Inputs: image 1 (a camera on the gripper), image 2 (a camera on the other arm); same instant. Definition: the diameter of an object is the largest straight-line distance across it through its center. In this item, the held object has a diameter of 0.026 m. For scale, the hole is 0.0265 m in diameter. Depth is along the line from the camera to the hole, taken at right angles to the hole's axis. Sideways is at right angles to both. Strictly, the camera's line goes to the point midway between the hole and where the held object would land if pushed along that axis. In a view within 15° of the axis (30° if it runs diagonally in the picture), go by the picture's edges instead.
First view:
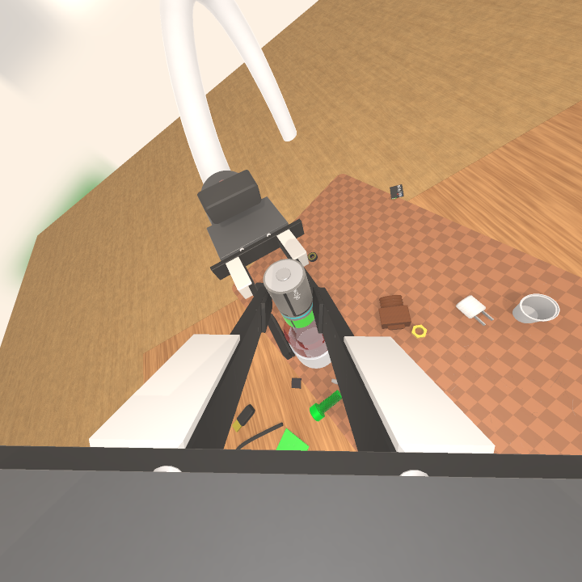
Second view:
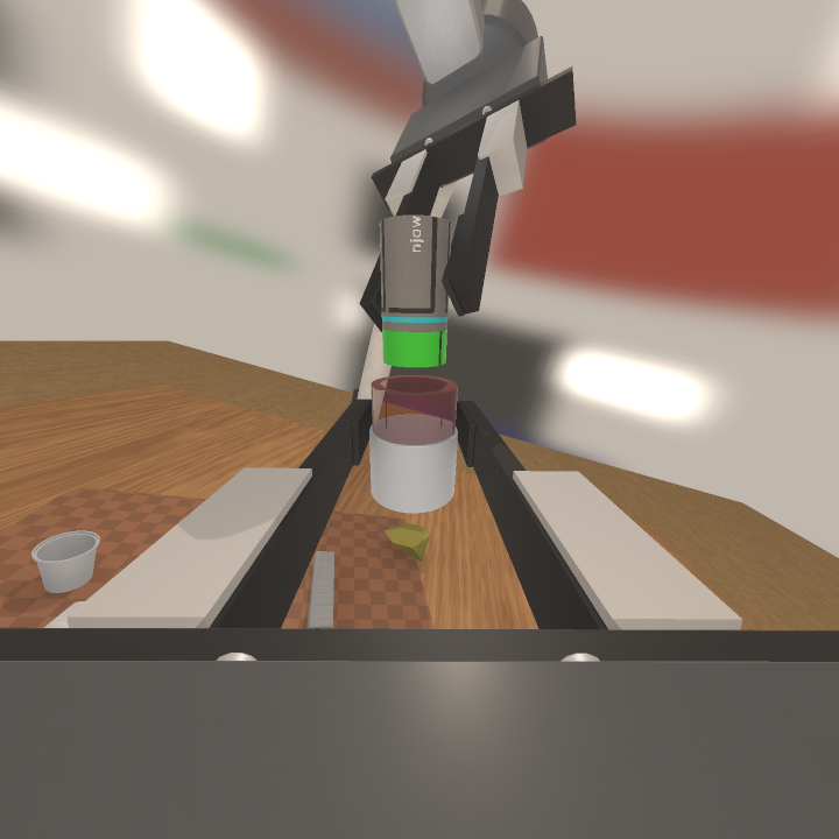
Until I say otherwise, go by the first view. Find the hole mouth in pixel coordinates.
(306, 326)

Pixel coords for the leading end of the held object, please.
(299, 312)

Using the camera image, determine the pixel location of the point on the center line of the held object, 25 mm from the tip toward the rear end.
(292, 296)

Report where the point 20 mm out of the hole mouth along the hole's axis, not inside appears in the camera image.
(302, 315)

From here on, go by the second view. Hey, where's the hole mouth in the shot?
(414, 383)

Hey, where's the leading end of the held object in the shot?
(414, 362)

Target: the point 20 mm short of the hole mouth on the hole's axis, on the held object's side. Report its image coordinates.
(415, 338)

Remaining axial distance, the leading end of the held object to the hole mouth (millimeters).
11 mm

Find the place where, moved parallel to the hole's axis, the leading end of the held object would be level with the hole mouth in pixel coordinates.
(414, 388)

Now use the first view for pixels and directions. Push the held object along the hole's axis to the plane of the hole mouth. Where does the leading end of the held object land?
(302, 318)

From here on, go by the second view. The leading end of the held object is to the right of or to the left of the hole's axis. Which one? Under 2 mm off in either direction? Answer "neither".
neither

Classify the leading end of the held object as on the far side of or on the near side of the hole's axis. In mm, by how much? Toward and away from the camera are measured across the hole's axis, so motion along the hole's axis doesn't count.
8 mm to the near side

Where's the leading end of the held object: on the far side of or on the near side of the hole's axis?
near side
